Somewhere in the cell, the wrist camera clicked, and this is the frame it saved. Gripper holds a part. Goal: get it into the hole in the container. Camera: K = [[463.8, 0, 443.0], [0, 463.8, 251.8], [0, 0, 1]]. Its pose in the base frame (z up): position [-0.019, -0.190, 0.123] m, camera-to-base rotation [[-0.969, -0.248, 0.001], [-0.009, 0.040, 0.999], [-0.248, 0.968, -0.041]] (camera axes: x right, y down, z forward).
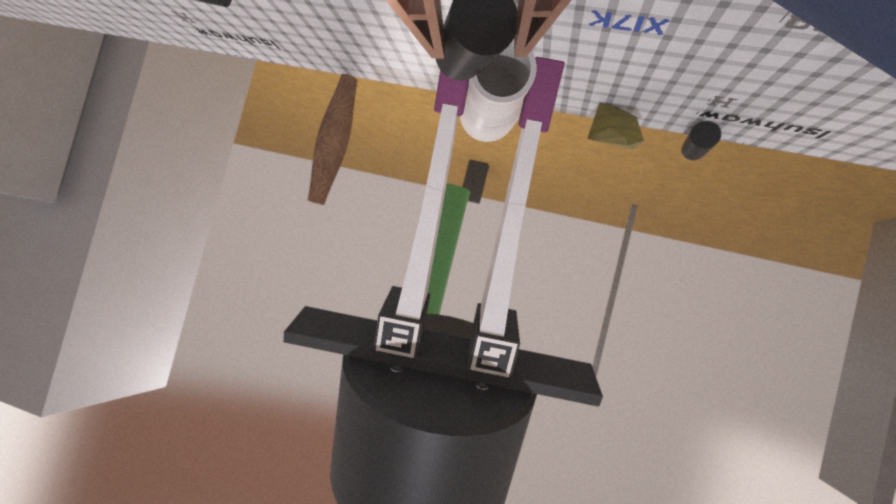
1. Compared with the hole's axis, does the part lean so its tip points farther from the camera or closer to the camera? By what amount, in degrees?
Closer, 2.2°
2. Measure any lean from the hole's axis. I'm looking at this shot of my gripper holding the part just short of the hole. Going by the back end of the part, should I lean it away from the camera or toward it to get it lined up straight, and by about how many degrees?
Toward the camera, 2.2°
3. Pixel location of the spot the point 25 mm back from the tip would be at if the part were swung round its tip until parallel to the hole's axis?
(460, 21)
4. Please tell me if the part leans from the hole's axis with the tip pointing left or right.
Left
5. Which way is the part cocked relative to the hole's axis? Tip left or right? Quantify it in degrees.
Left, 11.7°
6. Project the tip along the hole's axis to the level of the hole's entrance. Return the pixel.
(459, 59)
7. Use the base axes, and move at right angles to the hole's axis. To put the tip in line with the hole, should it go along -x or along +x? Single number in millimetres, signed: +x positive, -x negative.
-13.2
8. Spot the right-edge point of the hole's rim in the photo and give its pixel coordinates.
(530, 73)
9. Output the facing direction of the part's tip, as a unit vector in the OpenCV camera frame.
[-0.18, -0.11, 0.98]
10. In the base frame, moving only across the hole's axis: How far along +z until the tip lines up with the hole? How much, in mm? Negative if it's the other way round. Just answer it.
-0.5
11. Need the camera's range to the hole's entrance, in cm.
14.9 cm
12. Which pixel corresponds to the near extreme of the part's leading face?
(455, 80)
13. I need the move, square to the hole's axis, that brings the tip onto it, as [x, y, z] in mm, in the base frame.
[-13.2, -0.1, -0.5]
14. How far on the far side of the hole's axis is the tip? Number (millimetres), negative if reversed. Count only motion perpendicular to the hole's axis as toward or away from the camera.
+0.5
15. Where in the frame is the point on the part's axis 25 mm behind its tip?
(482, 21)
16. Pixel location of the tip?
(459, 54)
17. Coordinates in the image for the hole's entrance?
(503, 68)
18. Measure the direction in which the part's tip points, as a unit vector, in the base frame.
[0.20, 0.98, -0.10]
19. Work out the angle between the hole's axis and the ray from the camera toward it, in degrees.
16.1°
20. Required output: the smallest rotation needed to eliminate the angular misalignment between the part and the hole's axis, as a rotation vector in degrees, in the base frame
[-3, 2, 11]
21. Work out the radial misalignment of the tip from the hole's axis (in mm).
13.2 mm
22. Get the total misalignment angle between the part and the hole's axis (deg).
11.9°
